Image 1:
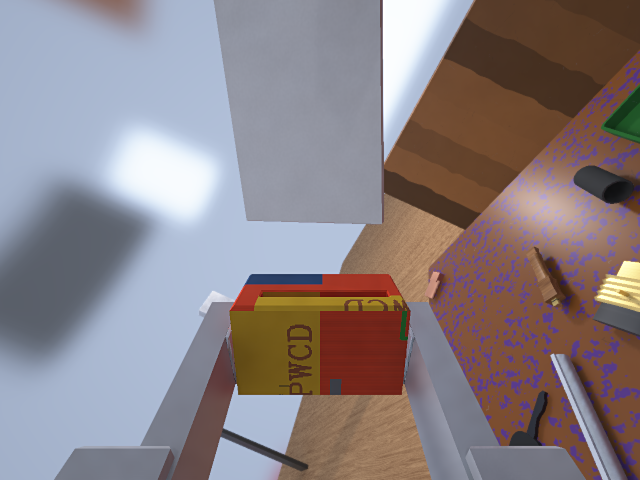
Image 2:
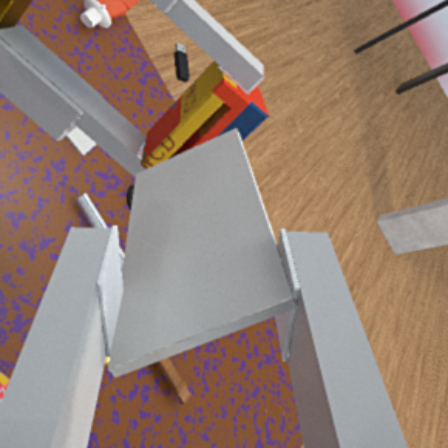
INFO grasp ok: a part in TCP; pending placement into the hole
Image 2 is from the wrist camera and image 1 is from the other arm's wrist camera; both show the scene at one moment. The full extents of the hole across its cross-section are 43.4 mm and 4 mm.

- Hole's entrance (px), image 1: [324, 293]
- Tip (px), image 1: [309, 221]
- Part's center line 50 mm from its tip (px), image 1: [292, 18]
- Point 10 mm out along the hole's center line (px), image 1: [324, 266]
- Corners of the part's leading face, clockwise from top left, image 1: [246, 220], [252, 218], [384, 221], [381, 224]
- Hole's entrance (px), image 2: [193, 139]
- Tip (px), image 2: [187, 154]
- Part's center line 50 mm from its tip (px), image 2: [193, 237]
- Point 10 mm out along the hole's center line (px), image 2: [193, 150]
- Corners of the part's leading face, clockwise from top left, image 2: [136, 173], [236, 127], [239, 134], [140, 180]
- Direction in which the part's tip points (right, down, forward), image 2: [-0.04, -0.40, 0.92]
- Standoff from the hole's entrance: 27 mm
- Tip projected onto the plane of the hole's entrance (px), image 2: [188, 123]
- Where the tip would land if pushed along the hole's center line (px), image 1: [310, 303]
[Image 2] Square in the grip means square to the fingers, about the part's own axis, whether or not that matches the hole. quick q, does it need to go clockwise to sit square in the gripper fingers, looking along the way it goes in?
yes
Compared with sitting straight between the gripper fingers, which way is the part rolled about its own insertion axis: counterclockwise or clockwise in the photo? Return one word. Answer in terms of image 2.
counterclockwise
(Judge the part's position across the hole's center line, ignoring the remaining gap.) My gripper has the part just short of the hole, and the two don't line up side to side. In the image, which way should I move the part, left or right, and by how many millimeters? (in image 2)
Right, 3 mm
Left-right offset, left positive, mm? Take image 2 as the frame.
3 mm
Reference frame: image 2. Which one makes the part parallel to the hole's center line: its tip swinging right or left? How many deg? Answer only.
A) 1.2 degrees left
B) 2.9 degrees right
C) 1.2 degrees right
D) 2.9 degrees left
B
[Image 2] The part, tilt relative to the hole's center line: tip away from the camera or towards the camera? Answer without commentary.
Away
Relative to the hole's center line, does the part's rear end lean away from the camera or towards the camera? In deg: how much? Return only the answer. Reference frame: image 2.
Towards, 2.9 degrees
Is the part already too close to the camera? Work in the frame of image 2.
Yes
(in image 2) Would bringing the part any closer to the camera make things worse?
Yes
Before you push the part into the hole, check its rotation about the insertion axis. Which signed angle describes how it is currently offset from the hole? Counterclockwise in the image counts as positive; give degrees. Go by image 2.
-22.9°
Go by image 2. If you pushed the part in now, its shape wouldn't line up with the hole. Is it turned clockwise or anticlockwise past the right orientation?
It's turned clockwise past it.
